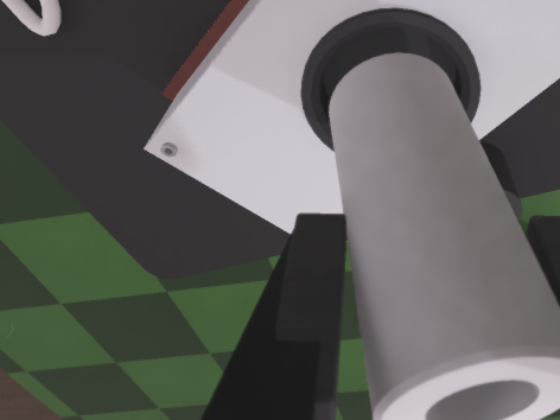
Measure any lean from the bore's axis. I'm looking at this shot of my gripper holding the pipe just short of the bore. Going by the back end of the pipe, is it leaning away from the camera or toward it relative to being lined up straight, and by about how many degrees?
Away from the camera, 6°
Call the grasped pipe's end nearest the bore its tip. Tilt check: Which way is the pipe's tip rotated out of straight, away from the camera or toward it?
The tip is rotated 6° toward the camera.
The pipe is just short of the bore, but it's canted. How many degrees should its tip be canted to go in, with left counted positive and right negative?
-8°
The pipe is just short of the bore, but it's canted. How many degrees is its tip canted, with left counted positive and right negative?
+8°
